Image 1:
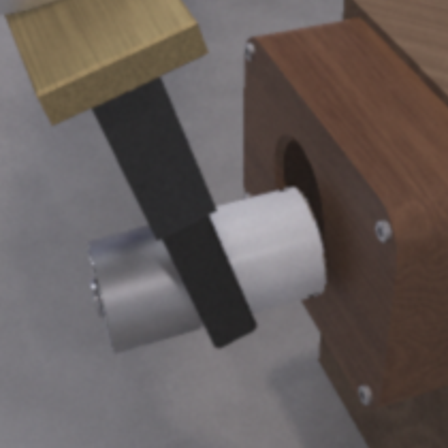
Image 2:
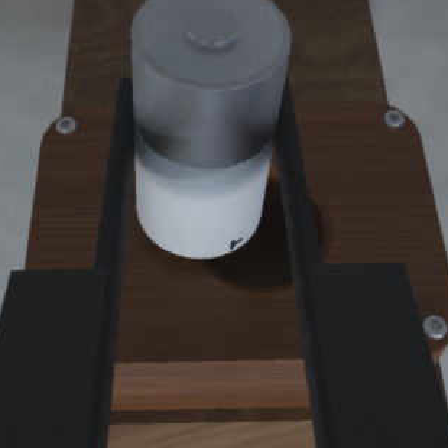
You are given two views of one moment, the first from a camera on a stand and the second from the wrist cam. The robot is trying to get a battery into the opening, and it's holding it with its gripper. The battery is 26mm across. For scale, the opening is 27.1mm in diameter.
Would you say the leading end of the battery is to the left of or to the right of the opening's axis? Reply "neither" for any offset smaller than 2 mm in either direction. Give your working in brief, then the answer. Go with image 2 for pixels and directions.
Tip at (199, 205), opening at (260, 224)
Gap along the axis ≈ 2.8 mm
Pushed straight in, it lands at (199, 211)
Its miss has a component of 61.1 px to the left
Scale that way ≈ 4.76 px/mm
Offset = 61.1 / 4.76 = 12.8 mm
Answer: Left
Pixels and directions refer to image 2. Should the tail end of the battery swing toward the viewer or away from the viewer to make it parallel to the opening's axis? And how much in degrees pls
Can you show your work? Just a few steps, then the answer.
Tip at (199, 205)
50 mm back along its center line: (211, 30)
If it were straight, that would be at (193, 47)
The difference has a component of 18.5 px away from the viewer
At about 4.69 px/mm, that's 18.5 / 4.69 = 3.9 mm
Its tail end leans asin(3.9 / 50) = 4° that way, so its tip points toward the viewer
Answer: Toward, 4°
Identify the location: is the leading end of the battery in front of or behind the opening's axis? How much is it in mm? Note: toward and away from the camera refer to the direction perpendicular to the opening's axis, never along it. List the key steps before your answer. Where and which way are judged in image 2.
Image 2: tip at (199, 205), opening at (260, 224)
Image 1: tip at (307, 240), opening at (297, 195)
Let g be the gap along the axis, d the offset away from image 2's camera, and s the offset to the right in image 2
s ≈ -12.8 mm
In image 2 it looks 2.6 mm out along the axis: 0.48 g + 0.88 d + 0.07 s = 2.6
In image 1 it looks 0.3 mm out along the axis: 0.94 g + 0.23 d + 0.23 s = 0.3
Solving: g = 2.9 mm, d = 2.4 mm
Answer: Behind, 2.4 mm
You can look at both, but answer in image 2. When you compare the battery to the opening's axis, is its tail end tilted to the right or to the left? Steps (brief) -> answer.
Tip at (199, 205)
50 mm back along its center line: (211, 30)
If it were straight, that would be at (193, 47)
The difference has a component of 16.8 px to the right
At about 6.25 px/mm, that's 16.8 / 6.25 = 2.7 mm
Its tail end leans asin(2.7 / 50) = 3° that way, so its tip points to the left
Answer: Right
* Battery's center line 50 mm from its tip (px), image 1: (98, 297)
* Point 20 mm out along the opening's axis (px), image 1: (221, 213)
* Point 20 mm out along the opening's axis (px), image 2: (264, 173)
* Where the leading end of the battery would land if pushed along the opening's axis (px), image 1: (318, 237)
